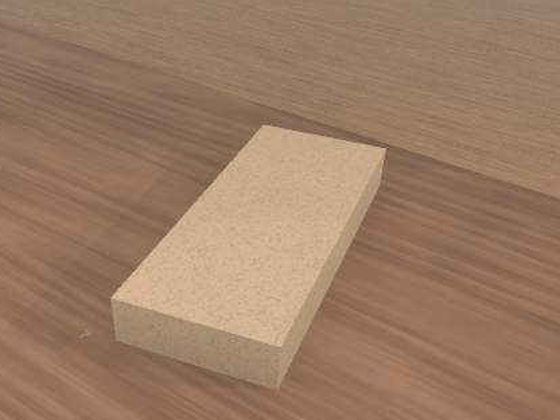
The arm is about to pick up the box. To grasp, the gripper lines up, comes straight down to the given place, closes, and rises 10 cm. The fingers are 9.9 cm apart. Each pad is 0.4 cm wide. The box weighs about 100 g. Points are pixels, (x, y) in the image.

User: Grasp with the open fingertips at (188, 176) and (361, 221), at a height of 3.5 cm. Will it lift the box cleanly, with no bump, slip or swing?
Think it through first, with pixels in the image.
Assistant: Way in: clear.
Between the pads: nothing. They close 0.9 cm short of it.
Answer: No
